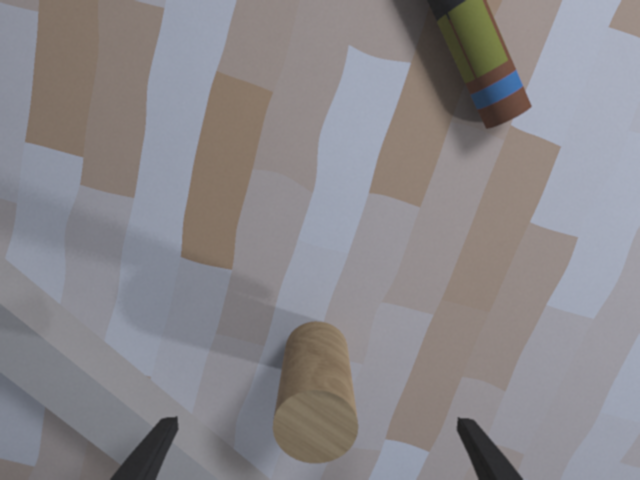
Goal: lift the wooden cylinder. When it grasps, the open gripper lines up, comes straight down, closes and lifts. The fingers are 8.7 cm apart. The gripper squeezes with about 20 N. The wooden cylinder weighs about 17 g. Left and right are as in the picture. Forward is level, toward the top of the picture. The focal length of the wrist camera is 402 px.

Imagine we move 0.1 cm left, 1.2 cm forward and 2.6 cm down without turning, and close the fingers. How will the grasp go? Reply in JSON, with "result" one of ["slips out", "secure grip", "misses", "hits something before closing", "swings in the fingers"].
{"result": "slips out"}

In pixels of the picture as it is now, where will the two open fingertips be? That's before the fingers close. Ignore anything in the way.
[197, 346] and [434, 347]

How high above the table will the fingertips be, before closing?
2.4 cm
